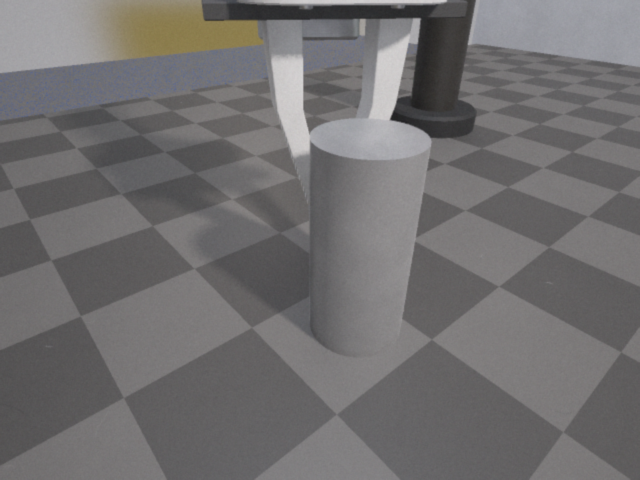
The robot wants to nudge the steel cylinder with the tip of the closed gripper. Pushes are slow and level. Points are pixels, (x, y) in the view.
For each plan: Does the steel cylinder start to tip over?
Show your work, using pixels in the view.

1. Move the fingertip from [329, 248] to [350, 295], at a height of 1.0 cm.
Center of mass: [361, 242]
The push is 1.0 cm up, and the edge of the base is 2.1 cm past the center of mass.
Tipping takes table friction over about 2.1, and most tables have less.
Answer: No
